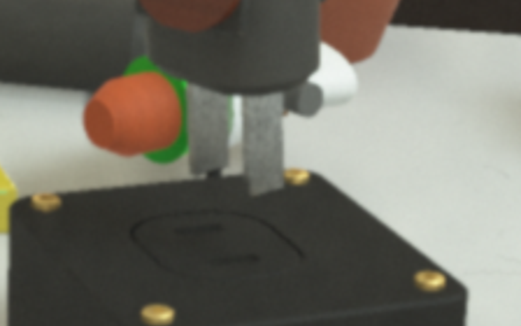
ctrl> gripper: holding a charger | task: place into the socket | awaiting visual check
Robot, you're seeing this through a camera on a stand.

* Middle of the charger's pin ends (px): (236, 182)
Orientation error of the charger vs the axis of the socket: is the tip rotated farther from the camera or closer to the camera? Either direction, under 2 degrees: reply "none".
none
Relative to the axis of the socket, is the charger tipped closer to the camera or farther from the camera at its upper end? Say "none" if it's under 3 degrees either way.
none
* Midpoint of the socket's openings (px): (216, 244)
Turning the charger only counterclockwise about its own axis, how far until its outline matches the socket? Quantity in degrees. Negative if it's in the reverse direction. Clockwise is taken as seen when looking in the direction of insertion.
-15.3
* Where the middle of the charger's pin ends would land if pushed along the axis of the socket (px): (233, 242)
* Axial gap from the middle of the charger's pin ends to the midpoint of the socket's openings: 9.3 mm
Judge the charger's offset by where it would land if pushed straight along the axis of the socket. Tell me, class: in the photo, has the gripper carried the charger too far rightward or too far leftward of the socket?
It has carried it too far rightward.
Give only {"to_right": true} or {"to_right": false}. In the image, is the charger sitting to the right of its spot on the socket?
{"to_right": true}
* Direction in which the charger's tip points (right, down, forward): [0.02, 0.94, 0.35]
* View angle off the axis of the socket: 68.9 degrees
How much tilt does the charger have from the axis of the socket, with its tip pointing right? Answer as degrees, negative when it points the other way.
3.9
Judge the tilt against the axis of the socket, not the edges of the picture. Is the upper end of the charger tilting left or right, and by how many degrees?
Left, 3.9 degrees
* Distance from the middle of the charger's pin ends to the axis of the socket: 2.8 mm
